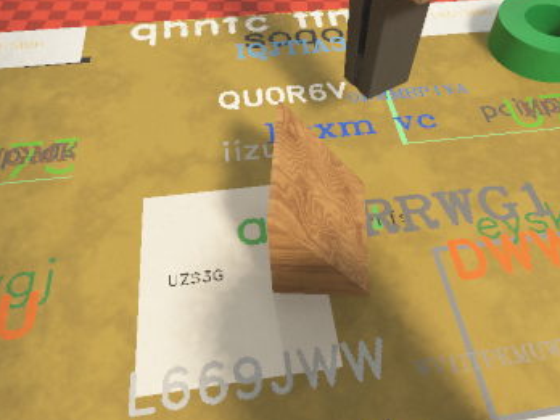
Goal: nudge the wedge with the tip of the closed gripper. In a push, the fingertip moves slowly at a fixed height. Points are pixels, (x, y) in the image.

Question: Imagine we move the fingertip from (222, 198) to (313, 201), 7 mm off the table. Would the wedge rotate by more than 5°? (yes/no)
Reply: yes
